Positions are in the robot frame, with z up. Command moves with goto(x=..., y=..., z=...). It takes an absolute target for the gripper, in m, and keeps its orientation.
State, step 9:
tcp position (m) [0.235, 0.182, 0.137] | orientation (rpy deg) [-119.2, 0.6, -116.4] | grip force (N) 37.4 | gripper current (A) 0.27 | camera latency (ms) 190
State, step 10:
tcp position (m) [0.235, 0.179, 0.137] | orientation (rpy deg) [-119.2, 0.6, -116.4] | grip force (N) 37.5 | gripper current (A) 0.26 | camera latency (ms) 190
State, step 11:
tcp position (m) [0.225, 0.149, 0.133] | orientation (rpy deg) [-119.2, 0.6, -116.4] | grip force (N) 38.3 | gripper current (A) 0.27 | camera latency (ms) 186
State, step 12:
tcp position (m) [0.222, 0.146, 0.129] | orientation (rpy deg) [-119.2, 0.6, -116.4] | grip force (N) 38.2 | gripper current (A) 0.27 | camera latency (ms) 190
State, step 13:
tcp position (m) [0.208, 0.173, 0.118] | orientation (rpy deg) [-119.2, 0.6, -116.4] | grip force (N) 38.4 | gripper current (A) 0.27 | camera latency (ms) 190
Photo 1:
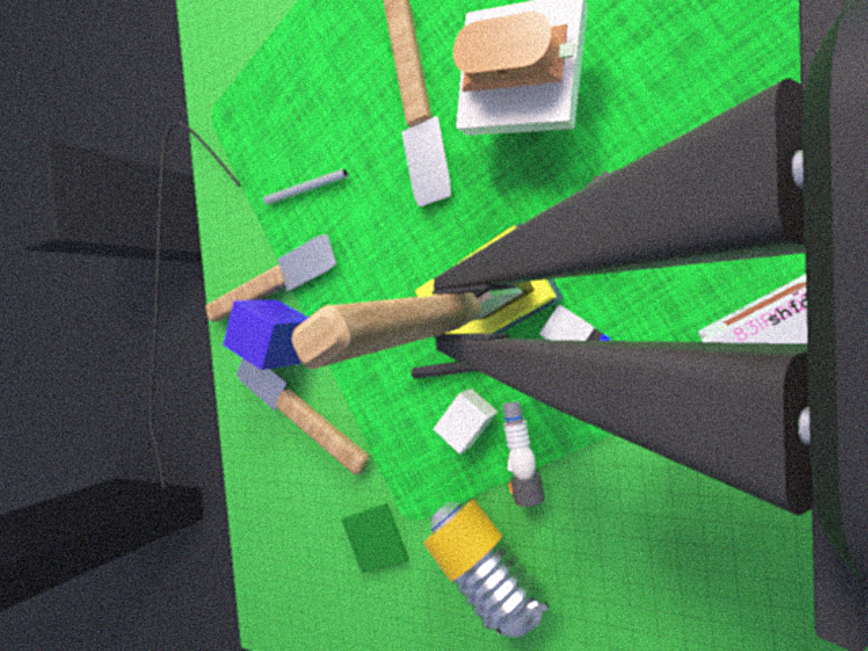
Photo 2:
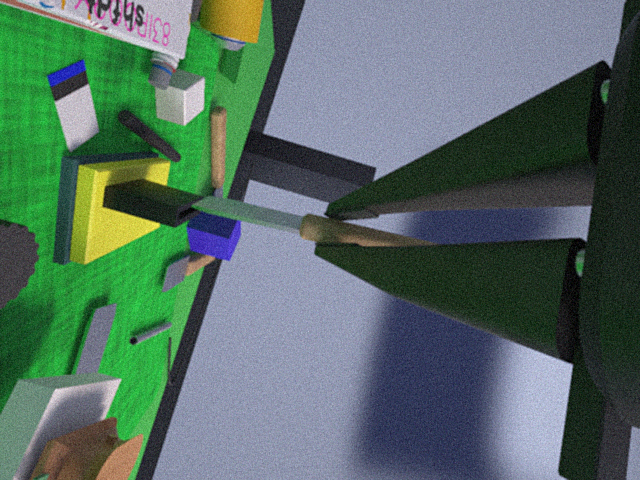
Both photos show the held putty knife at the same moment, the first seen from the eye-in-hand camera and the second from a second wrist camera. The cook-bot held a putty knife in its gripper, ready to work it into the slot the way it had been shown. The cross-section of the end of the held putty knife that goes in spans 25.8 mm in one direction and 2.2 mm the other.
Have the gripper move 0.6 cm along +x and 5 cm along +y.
goto(x=0.214, y=0.223, z=0.118)
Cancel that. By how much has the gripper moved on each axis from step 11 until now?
[-0.017, 0.024, -0.015]
